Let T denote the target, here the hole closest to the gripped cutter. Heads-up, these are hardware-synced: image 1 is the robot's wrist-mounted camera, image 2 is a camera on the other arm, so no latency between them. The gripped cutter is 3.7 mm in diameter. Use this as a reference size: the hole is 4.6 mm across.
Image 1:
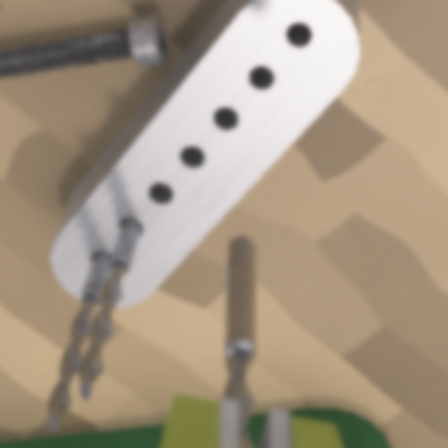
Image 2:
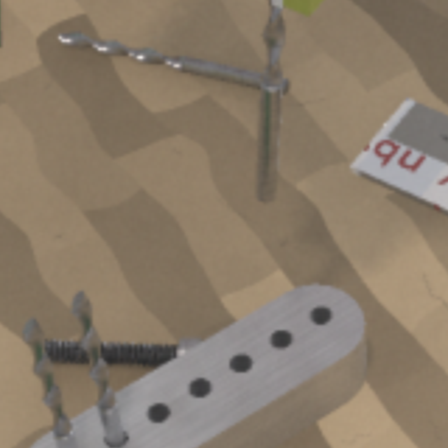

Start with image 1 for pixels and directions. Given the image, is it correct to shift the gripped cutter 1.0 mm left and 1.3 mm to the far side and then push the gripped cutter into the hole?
No. That move goes the wrong way. Tilt the gripped cutter's back end 4 deg left and 7 deg to the far side, pivoting on its leading end. Shift the gripped cutter 1.0 mm left and 1.3 mm to the near side. Then push it straight in.
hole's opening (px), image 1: (261, 78)
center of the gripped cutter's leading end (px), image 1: (241, 246)
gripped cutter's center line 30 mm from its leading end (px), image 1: (239, 377)
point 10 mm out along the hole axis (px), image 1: (256, 109)
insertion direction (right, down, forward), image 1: [0.05, -0.69, 0.72]
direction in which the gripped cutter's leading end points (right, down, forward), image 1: [-0.04, -0.61, 0.79]
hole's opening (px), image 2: (281, 339)
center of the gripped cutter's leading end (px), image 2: (265, 196)
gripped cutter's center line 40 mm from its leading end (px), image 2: (275, 11)
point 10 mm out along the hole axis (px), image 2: (277, 308)
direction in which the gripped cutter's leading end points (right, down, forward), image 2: [-0.06, 0.63, 0.77]
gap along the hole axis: 44.1 mm
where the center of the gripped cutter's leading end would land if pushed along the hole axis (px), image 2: (283, 345)
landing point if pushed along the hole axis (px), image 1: (266, 86)
